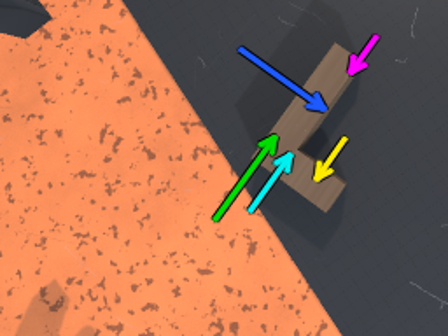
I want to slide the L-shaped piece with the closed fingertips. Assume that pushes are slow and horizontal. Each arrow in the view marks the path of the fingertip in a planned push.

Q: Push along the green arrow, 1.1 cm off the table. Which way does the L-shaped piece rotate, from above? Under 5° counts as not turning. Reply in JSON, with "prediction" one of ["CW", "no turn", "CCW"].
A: {"prediction": "CW"}
